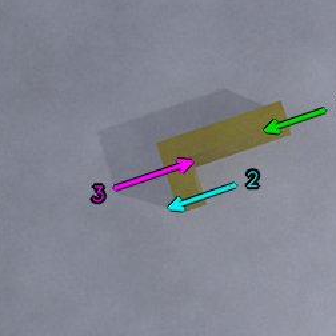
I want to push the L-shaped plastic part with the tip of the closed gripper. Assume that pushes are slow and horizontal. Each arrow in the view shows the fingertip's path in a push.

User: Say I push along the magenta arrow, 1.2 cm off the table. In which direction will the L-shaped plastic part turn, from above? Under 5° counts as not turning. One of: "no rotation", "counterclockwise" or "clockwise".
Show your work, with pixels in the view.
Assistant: The push goes from [115, 187] to [190, 162].
In the view, it goes mostly right.
The center of mass is at [216, 149].
The push's line passes through the center of mass.
Pushing right, through the center of mass, slides it with almost no turn.
Answer: no rotation
